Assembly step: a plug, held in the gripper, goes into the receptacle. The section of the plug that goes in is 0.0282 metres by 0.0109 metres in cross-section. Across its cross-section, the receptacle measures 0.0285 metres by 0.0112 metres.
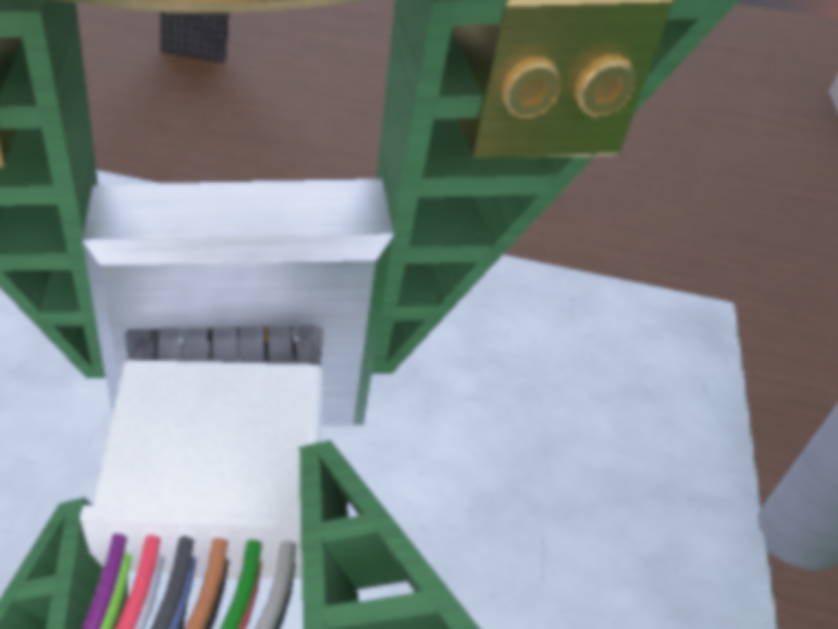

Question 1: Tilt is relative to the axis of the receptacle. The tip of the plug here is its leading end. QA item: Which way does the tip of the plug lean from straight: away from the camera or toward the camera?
The tip leans 3° toward the camera.

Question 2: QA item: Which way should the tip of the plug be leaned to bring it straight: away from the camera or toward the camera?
The tip should be leaned 3° away from the camera.

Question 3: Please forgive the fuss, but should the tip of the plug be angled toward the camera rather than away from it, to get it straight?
No

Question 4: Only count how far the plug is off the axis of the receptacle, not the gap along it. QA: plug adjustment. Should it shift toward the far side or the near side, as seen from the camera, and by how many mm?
Near side, 2.3 mm

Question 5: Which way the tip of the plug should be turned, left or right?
It should be turned to the left.

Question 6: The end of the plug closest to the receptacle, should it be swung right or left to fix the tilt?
It should be swung left.

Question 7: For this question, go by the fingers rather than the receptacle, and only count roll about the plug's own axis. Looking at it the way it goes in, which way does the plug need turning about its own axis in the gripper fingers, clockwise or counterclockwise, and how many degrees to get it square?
20° counterclockwise
